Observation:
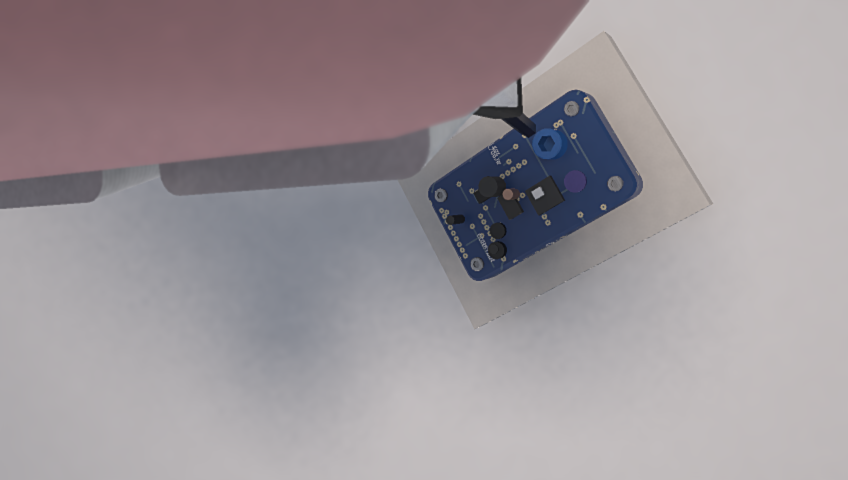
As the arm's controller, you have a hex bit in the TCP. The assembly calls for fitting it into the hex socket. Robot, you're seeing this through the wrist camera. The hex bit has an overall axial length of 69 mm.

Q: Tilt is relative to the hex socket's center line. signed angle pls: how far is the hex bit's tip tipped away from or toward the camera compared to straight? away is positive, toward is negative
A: +7.3°
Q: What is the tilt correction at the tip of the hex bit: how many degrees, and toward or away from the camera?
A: 7.3° toward the camera
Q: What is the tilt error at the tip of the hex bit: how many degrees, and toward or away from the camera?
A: 7.3° away from the camera
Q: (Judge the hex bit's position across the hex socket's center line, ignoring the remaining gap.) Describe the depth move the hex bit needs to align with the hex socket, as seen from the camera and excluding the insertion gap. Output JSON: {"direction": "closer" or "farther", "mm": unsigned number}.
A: {"direction": "farther", "mm": 3}
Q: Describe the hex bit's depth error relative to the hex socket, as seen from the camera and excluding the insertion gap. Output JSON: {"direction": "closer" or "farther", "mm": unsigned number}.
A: {"direction": "closer", "mm": 3}
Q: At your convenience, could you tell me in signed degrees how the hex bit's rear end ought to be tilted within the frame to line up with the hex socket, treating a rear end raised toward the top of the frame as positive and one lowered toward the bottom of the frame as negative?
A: -6.8°
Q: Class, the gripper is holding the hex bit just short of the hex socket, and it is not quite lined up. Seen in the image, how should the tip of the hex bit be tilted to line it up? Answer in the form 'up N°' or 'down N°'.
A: up 6.8°
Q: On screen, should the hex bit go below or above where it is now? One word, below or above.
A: below
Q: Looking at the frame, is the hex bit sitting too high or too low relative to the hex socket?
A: Too high
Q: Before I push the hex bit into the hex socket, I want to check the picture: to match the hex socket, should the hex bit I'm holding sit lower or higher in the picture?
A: lower
